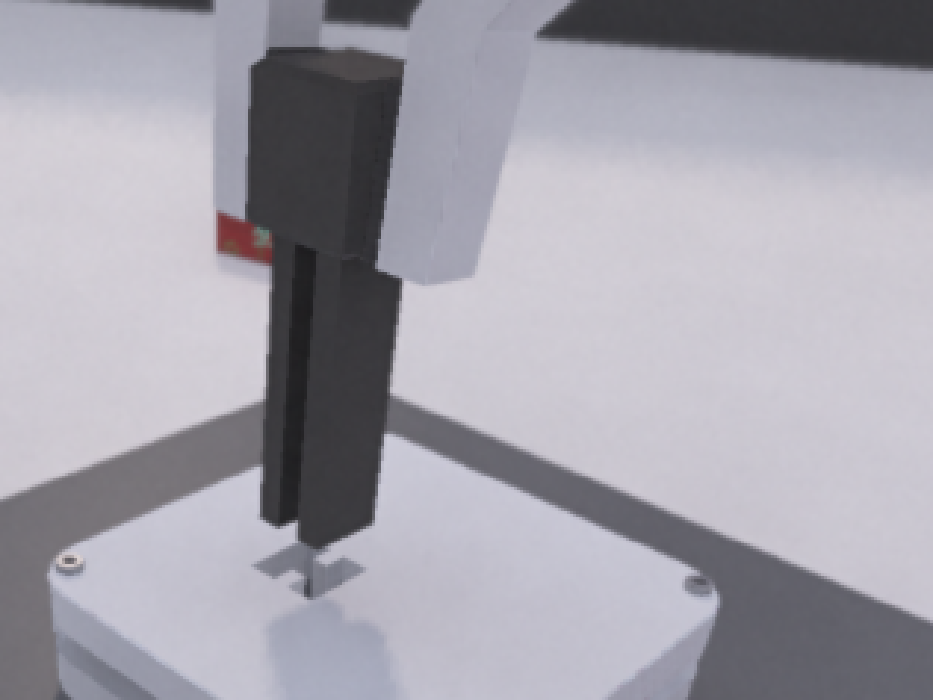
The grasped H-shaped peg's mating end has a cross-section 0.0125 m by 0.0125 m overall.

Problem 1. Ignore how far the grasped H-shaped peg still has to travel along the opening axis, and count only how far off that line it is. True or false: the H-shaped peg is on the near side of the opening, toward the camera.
True

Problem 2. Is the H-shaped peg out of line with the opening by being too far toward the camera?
Yes

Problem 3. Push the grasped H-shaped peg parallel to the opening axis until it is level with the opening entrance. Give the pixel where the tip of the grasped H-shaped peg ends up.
(312, 581)

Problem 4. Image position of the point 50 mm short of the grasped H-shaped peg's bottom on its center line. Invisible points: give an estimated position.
(345, 169)

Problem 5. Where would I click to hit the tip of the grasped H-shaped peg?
(316, 523)

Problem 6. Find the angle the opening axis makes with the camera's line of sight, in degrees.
58°

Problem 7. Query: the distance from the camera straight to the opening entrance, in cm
18.6 cm

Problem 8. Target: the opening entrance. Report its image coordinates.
(309, 567)

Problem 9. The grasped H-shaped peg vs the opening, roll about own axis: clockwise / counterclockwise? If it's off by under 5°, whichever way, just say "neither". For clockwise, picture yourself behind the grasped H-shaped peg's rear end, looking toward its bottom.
neither
